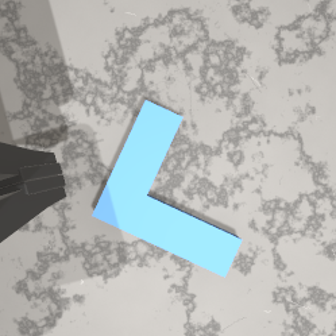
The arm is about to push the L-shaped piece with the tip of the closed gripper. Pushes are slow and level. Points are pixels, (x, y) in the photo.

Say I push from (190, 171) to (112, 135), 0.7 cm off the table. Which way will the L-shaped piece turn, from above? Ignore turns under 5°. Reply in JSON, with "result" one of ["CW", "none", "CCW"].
{"result": "CCW"}
